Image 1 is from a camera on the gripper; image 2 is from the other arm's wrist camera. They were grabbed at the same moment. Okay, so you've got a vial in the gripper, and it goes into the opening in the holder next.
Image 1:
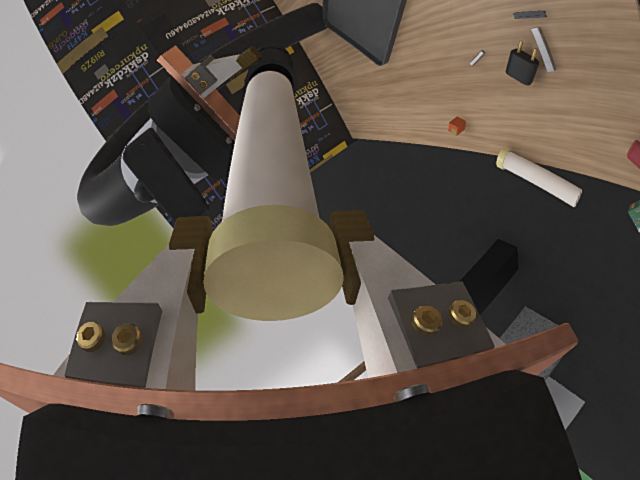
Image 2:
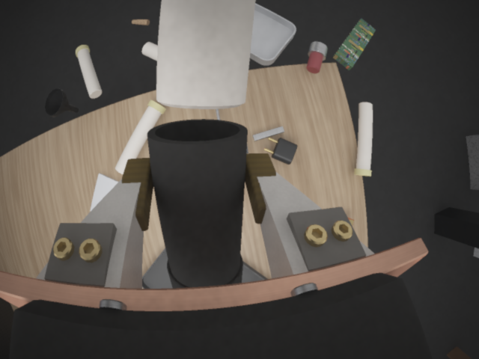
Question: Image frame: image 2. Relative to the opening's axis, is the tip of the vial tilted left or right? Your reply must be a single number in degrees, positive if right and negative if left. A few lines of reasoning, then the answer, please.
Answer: Tip at (200, 101)
20 mm back along its center line: (205, 37)
If it were straight, that would be at (202, 37)
The difference has a component of 2.9 px right
At about 3.42 px/mm, that's 2.9 / 3.42 = 0.8 mm
Its back end leans asin(0.8 / 20) = 2° that way, so its tip points left
Answer: -2

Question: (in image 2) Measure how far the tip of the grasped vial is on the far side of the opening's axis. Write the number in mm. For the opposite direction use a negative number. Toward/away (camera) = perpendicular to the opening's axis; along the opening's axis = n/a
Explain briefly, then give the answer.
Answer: Image 2: tip at (200, 101), opening at (197, 128)
Image 1: tip at (269, 92), opening at (270, 85)
Let g be the gap along the axis, d the offset away from image 2's camera, and s the offset to the right in image 2
s ≈ 1.2 mm
In image 2 it looks 8.4 mm out along the axis: 0.97 g + 0.24 d = 8.4
In image 1 it looks -0.9 mm across the axis (right is positive): 0.82 d + 0.58 s = -0.9
Solving: g = 9.1 mm, d = -1.9 mm
Answer: -1.9
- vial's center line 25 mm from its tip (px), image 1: (269, 107)
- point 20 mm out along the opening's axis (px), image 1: (271, 93)
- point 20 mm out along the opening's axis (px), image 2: (197, 67)
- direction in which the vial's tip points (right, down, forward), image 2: [-0.09, 0.88, 0.47]
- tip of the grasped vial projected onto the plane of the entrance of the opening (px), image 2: (201, 130)
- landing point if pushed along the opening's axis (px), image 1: (269, 88)
